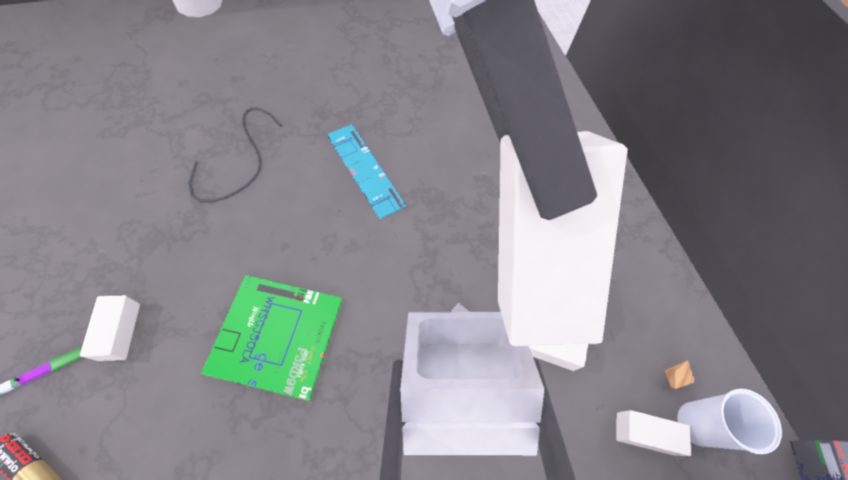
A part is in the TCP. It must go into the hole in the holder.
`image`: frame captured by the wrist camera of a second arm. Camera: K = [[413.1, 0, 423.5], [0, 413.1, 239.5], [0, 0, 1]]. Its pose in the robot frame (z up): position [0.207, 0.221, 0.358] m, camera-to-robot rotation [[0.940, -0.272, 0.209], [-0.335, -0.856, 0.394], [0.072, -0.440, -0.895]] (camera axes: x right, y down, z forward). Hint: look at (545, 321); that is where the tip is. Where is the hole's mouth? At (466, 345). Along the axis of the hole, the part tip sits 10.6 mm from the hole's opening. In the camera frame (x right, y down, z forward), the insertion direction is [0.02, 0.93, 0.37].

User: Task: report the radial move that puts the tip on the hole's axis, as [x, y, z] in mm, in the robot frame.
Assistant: [-17.5, 9.6, -4.8]
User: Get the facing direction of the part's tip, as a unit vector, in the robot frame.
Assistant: [-0.13, -0.66, -0.74]
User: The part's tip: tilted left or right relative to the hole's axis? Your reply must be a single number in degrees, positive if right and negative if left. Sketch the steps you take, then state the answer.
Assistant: Tip at (545, 321)
20 mm back along its center line: (549, 252)
If it were straight, that would be at (552, 252)
The difference has a component of 2.7 px left
At about 4.24 px/mm, that's 2.7 / 4.24 = 0.6 mm
Its rear end leans asin(0.6 / 20) = 2° that way, so its tip points right
Final answer: +2
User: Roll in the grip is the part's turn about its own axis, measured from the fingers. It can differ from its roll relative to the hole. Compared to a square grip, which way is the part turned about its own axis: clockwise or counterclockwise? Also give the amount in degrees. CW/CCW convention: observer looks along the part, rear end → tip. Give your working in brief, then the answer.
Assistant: Across its tip, its midline runs from (506, 322) to (583, 320)
Square in the fingers, that would run from (506, 322) to (583, 320)
So it's rolled about 0°
Final answer: 0°
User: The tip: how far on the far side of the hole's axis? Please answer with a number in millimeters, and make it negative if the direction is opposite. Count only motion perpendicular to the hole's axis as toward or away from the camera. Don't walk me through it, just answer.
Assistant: -0.2
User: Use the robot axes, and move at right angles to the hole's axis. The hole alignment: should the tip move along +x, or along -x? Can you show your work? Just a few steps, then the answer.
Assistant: Move right ≈ -20.6 mm, along [0.86, -0.46, 0.23]
Move farther from the camera ≈ 0.2 mm, along [0.49, 0.60, -0.63]
x: -20.6 × 0.86 + 0.2 × 0.49 = -17.6 mm
Final answer: -x
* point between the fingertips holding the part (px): (552, 192)
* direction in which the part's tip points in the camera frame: [0.05, 0.93, 0.37]
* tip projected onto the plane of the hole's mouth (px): (541, 354)
